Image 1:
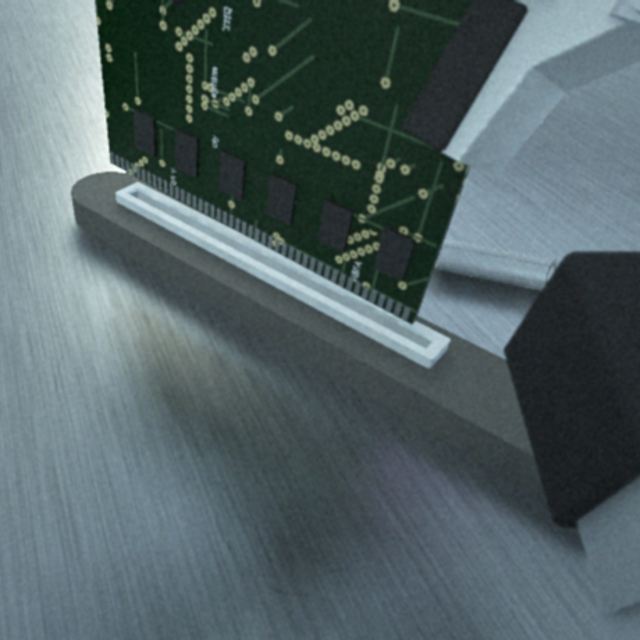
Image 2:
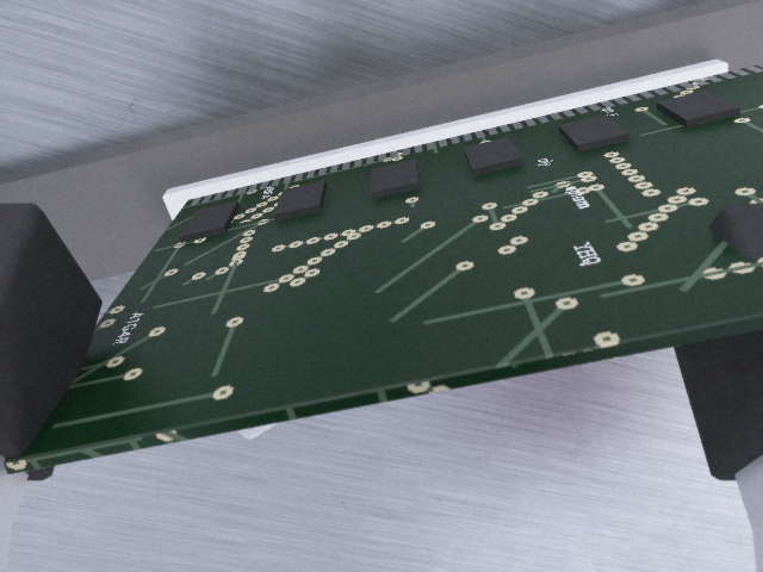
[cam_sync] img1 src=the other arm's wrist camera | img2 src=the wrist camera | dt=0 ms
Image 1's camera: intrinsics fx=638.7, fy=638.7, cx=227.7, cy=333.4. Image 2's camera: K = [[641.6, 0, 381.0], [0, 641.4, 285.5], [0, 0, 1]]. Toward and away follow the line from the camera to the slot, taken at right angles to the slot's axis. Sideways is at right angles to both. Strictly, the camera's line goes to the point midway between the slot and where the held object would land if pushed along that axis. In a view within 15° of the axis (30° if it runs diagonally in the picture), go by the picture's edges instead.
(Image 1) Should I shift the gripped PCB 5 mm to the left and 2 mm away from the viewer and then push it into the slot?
No. That move goes the wrong way. Swing the gripped PCB's back end 3° away from the viewer, pivoting on its leading end. Move the gripped PCB 5 mm to the right and 2 mm away from the viewer. Then push it straight in.
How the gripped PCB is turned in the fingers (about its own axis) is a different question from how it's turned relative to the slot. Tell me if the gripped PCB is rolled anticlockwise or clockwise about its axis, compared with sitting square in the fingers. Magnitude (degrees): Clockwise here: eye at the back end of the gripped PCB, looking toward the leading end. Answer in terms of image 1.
anticlockwise, 14°
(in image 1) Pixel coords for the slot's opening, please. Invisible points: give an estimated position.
(261,256)
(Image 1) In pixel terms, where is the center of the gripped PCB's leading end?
(243,233)
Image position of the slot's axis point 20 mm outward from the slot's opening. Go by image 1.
(267,186)
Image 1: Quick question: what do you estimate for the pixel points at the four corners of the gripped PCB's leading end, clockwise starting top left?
(115,167), (120,164), (405,316), (402,320)
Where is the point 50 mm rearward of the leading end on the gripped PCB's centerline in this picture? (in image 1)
(260,16)
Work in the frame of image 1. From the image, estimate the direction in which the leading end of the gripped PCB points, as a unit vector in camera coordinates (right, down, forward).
[-0.05, 0.70, 0.71]
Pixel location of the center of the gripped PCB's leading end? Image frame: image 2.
(458,140)
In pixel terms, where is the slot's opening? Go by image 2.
(440,154)
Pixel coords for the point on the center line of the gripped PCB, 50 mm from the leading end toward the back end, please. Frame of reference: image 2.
(514,288)
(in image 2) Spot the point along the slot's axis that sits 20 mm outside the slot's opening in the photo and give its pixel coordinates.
(457,197)
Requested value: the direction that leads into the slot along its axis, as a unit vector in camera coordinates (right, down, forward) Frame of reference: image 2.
[-0.05, -0.50, 0.87]
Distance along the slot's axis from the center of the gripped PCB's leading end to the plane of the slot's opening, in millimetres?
8 mm
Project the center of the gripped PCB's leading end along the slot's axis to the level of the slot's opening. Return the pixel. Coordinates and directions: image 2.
(451,126)
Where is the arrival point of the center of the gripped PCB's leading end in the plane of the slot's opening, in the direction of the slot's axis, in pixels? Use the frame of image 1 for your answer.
(241,260)
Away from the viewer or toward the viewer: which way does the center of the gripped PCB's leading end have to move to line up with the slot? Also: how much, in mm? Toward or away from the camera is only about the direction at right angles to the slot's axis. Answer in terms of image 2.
away, 4 mm
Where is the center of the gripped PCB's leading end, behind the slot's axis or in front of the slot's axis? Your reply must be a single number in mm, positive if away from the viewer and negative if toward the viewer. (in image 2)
-4
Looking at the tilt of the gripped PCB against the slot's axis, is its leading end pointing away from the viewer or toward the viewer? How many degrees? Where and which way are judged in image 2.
away, 2°
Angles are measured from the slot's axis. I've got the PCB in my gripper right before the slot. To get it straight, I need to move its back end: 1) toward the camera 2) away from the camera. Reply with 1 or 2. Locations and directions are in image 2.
2
